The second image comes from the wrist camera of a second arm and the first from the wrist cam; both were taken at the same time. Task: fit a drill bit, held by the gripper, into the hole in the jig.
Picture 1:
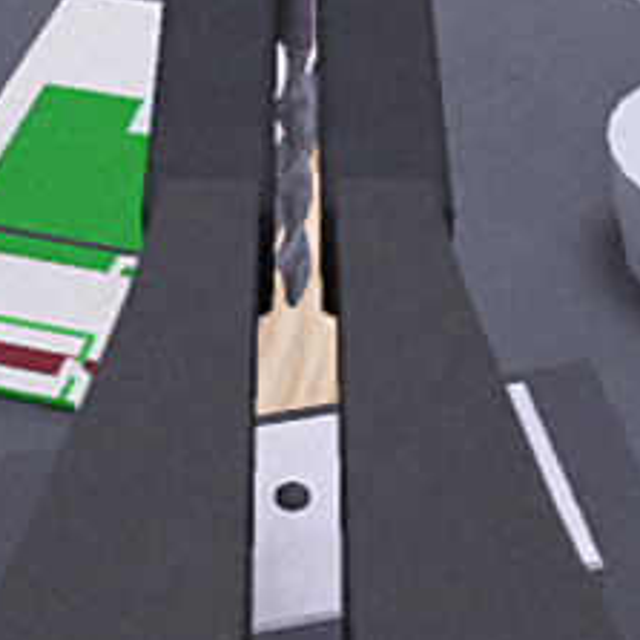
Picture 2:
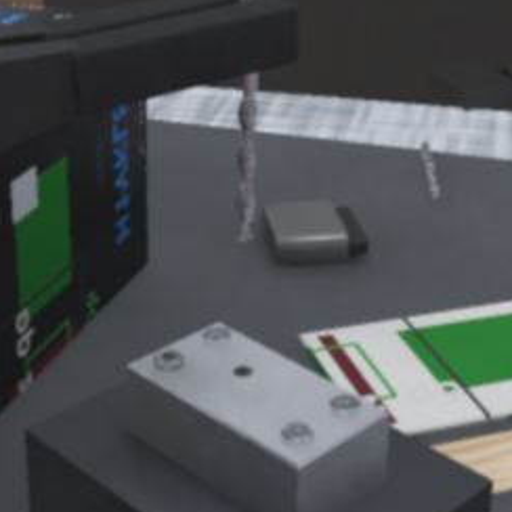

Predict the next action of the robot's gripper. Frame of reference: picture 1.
It's lined up and straight, so push it straight in.
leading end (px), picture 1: [292, 295]
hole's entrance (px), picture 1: [292, 496]
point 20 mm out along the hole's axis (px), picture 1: [292, 348]
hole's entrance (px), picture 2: [243, 371]
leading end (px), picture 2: [244, 238]
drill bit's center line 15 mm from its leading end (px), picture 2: [246, 158]
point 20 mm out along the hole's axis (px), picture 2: [244, 272]
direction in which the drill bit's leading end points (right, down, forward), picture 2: [-0.03, 0.94, 0.34]
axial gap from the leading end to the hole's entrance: 26.5 mm
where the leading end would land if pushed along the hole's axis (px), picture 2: [243, 371]
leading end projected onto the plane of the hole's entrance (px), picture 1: [292, 496]
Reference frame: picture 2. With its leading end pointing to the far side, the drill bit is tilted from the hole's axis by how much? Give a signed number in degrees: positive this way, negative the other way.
0.5
